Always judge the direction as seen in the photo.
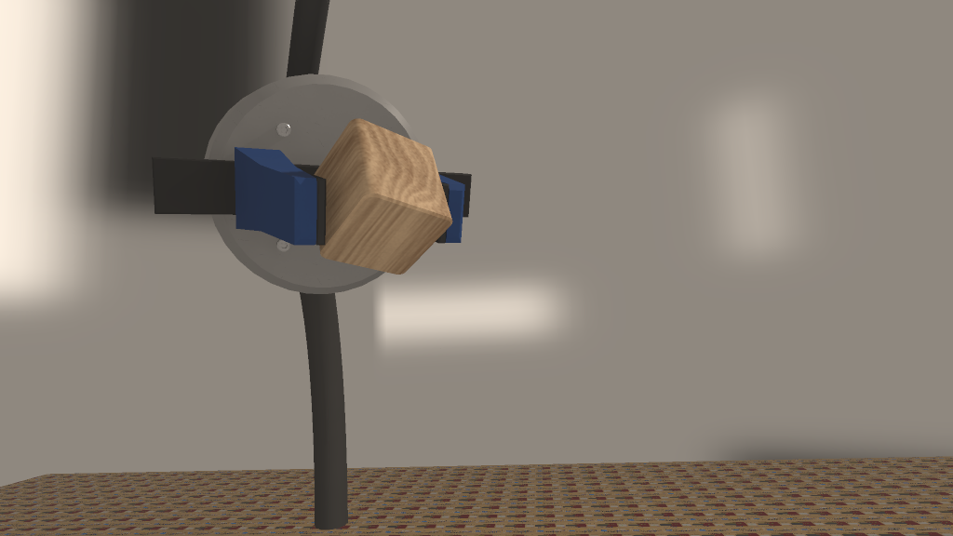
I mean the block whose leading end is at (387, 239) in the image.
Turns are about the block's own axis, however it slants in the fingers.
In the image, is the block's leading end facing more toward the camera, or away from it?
toward
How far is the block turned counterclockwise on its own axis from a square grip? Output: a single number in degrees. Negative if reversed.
-17
